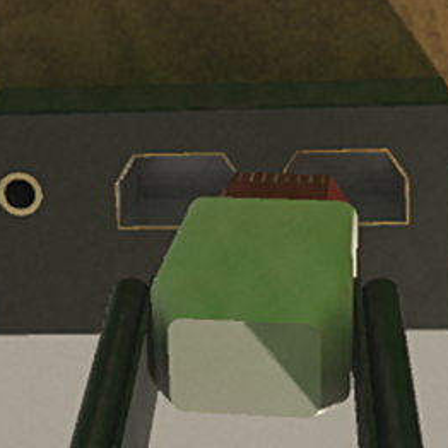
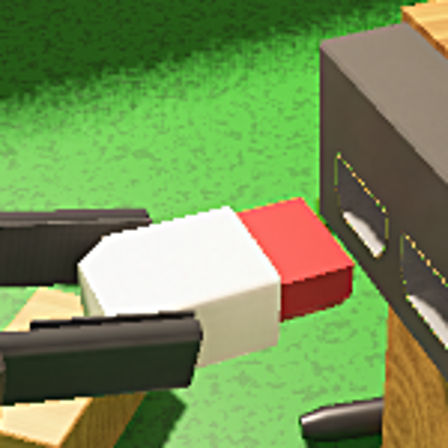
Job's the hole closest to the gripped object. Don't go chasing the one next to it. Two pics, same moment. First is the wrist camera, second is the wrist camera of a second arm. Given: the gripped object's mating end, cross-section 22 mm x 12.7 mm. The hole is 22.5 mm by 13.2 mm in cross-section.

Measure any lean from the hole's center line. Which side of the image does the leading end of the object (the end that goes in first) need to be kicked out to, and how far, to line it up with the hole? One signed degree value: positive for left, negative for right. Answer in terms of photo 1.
2°
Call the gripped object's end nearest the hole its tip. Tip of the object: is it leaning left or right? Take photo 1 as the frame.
Right.
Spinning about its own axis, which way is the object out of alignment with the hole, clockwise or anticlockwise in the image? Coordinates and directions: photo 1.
It's out clockwise.
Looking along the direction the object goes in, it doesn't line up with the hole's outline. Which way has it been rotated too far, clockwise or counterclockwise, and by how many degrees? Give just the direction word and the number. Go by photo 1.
clockwise 2
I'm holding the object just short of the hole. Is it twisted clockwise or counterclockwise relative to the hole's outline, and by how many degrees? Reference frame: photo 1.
Clockwise, 2 degrees.
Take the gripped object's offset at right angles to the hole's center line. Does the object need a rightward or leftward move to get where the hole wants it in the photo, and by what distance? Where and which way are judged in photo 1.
Rightward, 9.8 mm
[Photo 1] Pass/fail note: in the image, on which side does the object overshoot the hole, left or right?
Left
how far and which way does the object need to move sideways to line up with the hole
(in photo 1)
9.8 mm right
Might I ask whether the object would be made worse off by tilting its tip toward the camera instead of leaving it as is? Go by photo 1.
Yes
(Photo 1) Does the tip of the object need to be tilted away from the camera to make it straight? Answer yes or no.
yes
